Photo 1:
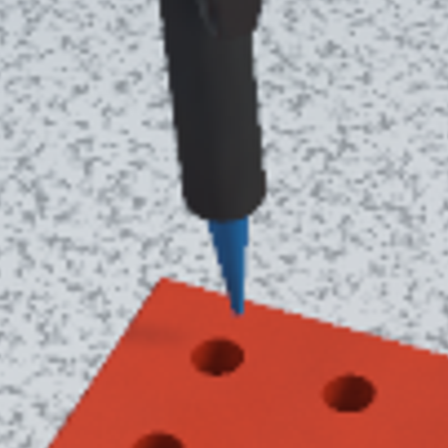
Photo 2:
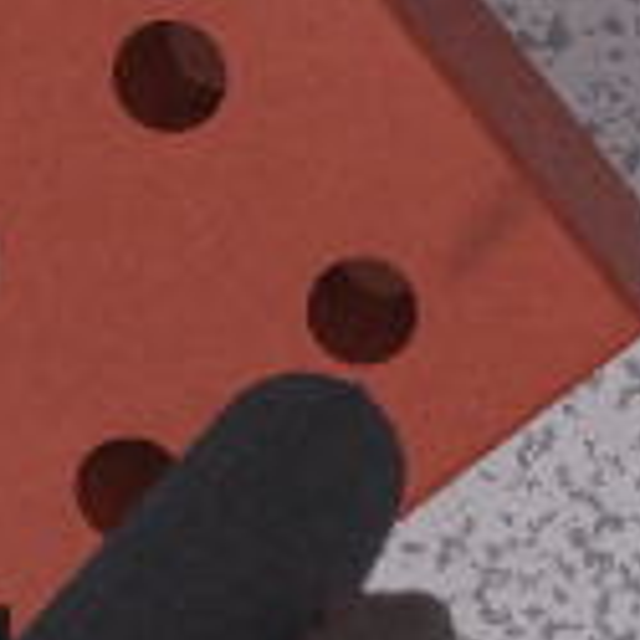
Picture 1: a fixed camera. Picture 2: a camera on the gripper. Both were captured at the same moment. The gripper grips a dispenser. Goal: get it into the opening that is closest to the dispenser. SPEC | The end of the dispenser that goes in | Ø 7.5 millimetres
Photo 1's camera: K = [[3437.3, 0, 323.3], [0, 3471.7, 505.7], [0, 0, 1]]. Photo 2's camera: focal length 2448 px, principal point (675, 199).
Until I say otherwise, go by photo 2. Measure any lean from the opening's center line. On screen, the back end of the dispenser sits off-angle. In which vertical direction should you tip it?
Down
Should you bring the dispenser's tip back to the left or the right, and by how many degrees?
The left, 2°
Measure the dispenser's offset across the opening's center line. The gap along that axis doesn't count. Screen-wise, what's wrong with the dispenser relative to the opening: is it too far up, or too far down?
It's too far down on the screen.
